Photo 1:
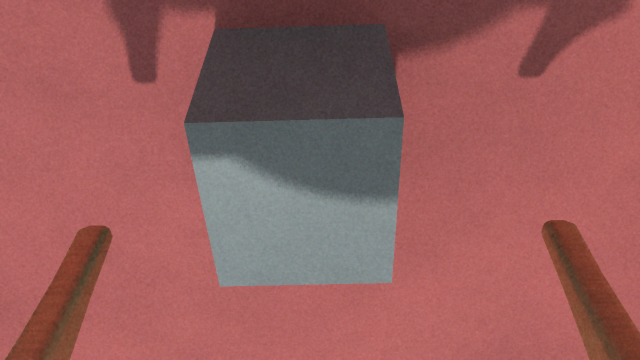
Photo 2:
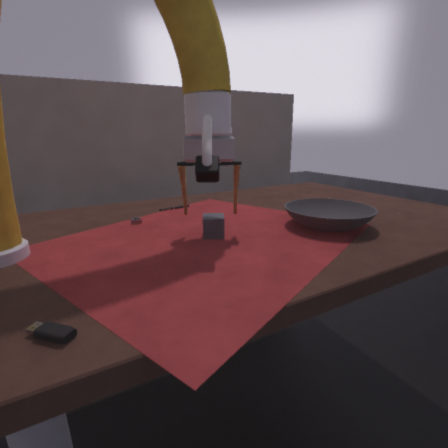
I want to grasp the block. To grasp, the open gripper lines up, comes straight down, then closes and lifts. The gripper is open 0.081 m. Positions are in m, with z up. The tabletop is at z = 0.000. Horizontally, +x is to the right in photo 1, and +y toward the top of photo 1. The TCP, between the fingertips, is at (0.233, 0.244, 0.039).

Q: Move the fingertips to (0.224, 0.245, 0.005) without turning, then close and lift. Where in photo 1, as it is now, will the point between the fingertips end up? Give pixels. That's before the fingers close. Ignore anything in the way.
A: (286, 125)

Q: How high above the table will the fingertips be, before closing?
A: 0.005 m

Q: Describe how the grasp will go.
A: It's held firmly, and lifts cleanly.
